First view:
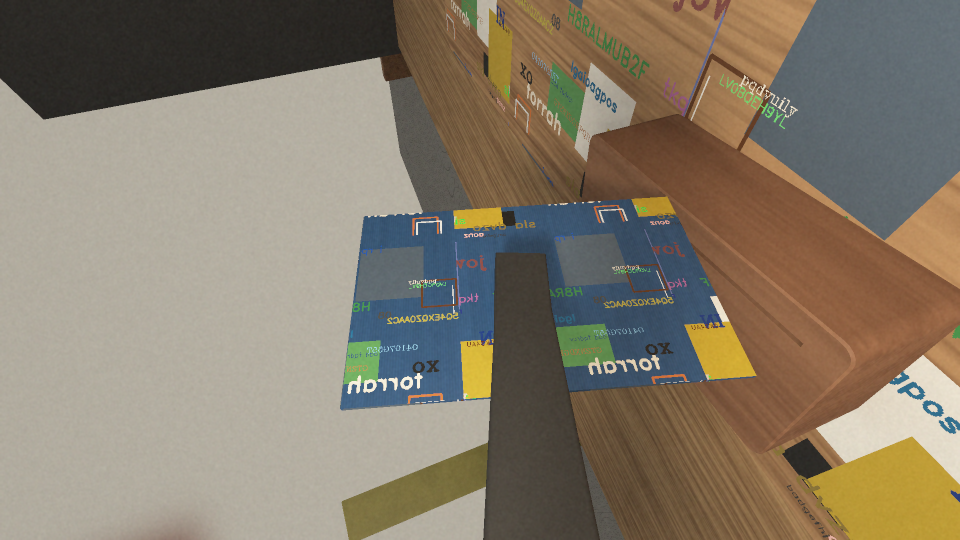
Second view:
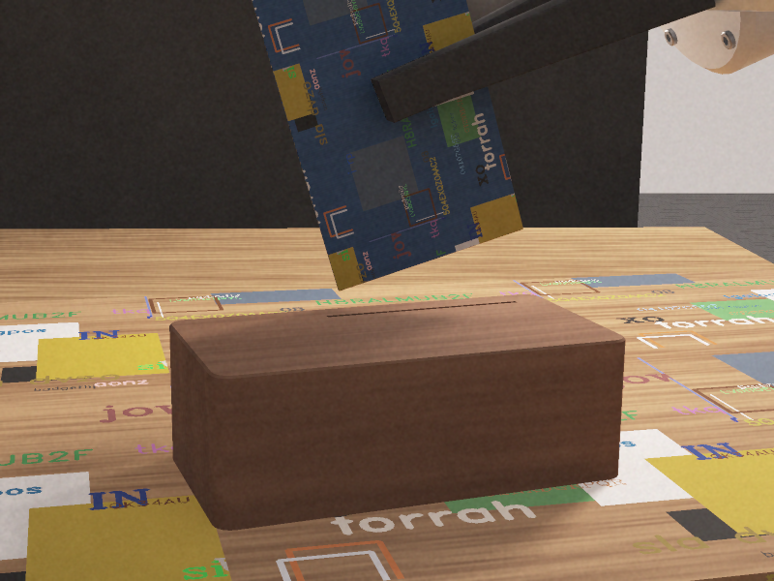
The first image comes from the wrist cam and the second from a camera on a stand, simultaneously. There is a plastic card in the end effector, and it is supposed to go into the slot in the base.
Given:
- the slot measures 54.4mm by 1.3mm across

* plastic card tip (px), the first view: [705, 273]
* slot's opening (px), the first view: [716, 268]
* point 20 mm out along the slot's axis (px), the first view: [654, 290]
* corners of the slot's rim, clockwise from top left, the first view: [656, 211], [799, 340], [796, 343], [655, 215]
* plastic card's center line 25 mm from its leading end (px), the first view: [604, 280]
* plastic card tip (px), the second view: [431, 259]
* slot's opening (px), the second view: [424, 308]
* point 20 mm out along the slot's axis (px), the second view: [425, 235]
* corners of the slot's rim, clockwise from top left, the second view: [330, 315], [511, 301], [513, 302], [331, 316]
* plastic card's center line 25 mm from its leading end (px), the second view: [408, 172]
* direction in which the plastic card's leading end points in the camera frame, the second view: [0.26, 0.92, 0.29]
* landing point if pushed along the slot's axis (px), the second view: [431, 301]
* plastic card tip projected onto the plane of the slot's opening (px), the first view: [742, 260]
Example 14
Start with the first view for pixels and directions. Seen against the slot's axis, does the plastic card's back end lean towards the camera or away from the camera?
away
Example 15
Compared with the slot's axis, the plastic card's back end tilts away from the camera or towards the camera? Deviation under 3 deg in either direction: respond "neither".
away
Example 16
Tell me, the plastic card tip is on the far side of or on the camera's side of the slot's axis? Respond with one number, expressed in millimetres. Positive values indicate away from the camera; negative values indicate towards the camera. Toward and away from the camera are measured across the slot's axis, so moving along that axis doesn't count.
-9.6
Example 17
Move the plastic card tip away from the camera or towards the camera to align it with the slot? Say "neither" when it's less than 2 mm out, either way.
away
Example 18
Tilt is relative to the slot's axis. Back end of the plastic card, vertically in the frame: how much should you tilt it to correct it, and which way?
15°, down
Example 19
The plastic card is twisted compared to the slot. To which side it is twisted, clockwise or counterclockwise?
Clockwise
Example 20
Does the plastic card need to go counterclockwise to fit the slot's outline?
Yes
